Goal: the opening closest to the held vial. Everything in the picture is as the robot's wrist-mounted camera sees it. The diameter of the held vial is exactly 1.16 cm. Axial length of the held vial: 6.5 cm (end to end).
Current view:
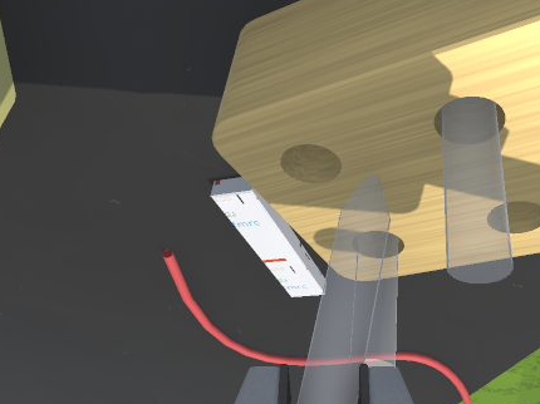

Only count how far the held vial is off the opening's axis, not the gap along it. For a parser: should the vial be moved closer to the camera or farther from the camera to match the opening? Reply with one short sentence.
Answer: It should be moved farther from the camera.
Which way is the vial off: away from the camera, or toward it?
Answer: toward
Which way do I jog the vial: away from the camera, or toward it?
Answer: away
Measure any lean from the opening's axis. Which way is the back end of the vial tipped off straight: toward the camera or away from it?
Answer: The back end is tipped away from the camera.
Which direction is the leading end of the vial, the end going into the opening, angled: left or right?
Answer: right
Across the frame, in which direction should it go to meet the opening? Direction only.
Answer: left
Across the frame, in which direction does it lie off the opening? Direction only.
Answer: right
